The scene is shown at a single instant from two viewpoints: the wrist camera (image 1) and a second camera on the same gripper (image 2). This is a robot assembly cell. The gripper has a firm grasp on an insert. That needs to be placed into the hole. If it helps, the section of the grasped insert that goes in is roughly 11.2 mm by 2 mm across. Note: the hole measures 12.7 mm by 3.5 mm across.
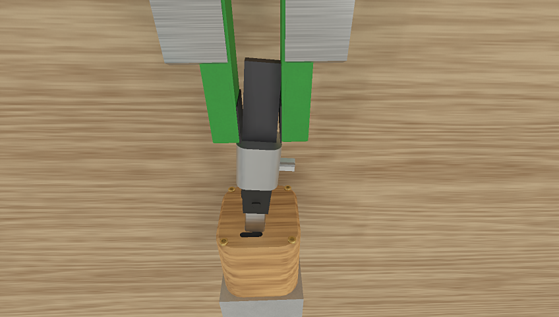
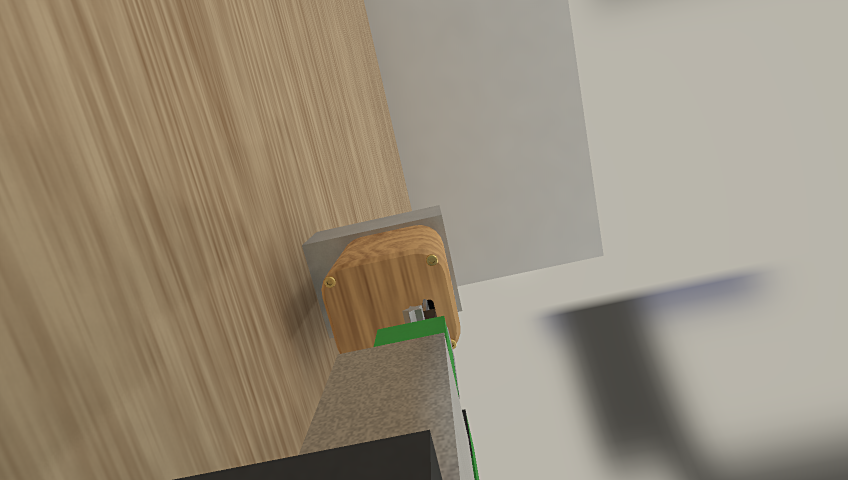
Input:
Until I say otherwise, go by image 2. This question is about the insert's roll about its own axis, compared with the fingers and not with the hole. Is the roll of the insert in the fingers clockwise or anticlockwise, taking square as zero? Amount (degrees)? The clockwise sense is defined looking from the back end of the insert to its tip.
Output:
0.0°
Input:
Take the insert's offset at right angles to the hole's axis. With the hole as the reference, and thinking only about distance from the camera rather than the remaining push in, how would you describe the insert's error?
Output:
Closer to the camera than the target
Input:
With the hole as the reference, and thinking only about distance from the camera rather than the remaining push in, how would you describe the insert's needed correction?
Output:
Further from the camera
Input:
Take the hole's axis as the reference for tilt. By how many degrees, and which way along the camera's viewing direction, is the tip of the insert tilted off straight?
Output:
5.0° away from the camera
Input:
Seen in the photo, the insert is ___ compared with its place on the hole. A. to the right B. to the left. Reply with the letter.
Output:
B
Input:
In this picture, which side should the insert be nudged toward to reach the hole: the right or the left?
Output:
It should be nudged toward the right.
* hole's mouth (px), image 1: (251, 234)
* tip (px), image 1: (254, 230)
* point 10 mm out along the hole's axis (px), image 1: (250, 222)
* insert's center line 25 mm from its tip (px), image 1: (256, 198)
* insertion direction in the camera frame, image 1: [0.00, 0.80, 0.59]
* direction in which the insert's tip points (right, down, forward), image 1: [-0.09, 0.81, 0.59]
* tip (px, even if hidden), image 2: (427, 311)
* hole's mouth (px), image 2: (431, 313)
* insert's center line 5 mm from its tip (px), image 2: (427, 315)
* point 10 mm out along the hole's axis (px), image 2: (432, 324)
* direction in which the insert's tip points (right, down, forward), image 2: [0.02, -0.15, 0.99]
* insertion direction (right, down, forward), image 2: [0.00, -0.23, 0.97]
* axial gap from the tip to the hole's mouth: 1.6 mm
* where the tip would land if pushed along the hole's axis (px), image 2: (427, 310)
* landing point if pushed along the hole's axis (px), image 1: (254, 232)
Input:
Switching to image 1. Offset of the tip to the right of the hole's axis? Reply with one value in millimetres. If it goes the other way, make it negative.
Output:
2.1
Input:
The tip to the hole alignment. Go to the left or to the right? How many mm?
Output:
left, 2.1 mm
